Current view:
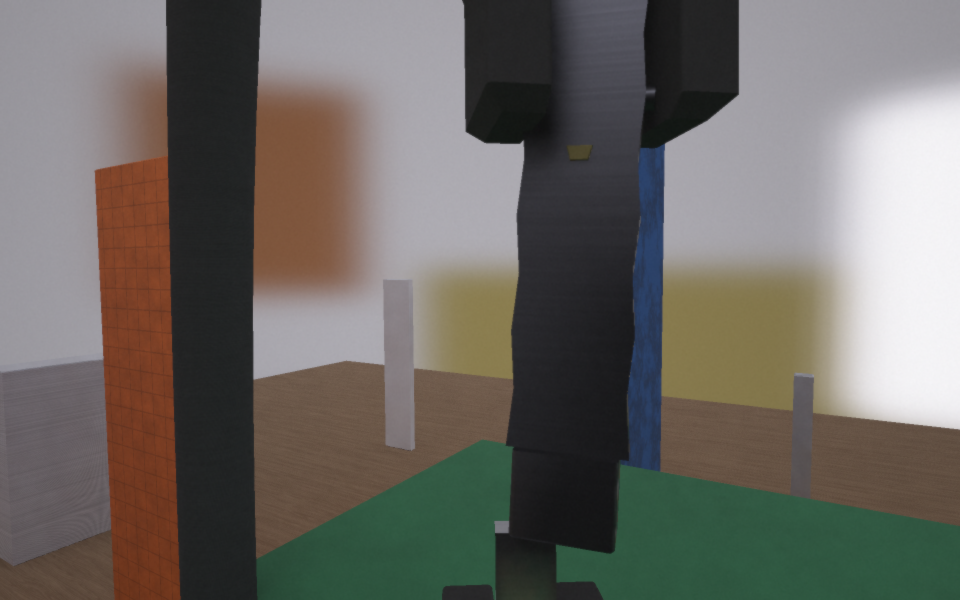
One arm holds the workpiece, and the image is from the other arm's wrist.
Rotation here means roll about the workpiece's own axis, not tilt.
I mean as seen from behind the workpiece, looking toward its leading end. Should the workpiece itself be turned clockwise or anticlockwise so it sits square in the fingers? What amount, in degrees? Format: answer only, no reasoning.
Anticlockwise, 25.0°
